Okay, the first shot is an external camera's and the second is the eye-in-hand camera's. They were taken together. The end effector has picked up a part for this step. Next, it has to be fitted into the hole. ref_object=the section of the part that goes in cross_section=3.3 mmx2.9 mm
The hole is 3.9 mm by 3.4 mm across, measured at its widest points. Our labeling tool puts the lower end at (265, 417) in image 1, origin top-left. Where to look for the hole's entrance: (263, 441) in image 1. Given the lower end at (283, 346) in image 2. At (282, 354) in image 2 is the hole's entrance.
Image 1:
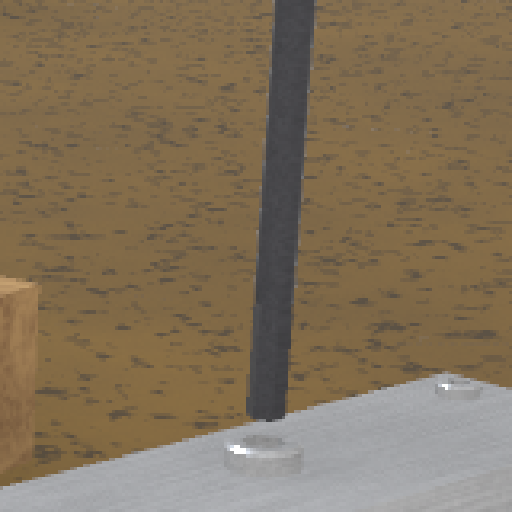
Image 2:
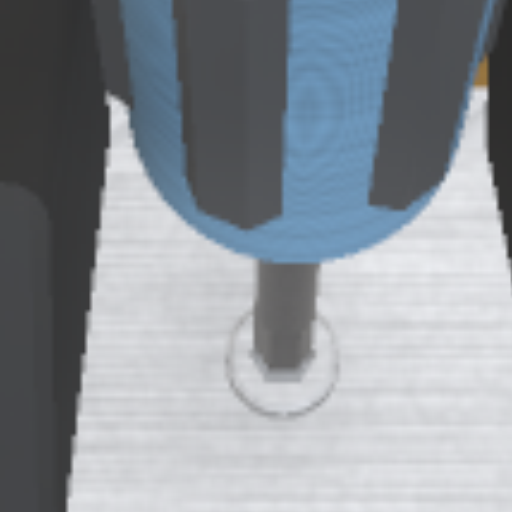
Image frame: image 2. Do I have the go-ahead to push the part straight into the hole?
Yes. It's lined up and straight, so guide it straight in.

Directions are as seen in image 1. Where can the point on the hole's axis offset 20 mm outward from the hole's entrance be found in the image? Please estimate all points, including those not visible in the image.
(279, 206)

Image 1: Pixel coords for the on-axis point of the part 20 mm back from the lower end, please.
(282, 181)

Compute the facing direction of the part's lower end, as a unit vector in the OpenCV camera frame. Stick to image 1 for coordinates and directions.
[-0.03, 0.95, 0.32]

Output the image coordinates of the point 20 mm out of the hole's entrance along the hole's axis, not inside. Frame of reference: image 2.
(288, 270)

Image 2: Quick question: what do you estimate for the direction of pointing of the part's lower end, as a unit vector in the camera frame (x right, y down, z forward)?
[0.00, 0.45, 0.89]

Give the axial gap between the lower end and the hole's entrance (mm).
2.1

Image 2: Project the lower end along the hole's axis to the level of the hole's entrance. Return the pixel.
(282, 354)

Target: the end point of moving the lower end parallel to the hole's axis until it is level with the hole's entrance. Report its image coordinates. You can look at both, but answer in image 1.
(263, 441)

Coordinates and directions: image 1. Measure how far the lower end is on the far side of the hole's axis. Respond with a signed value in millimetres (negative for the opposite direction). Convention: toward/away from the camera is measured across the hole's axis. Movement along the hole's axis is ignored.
0.0
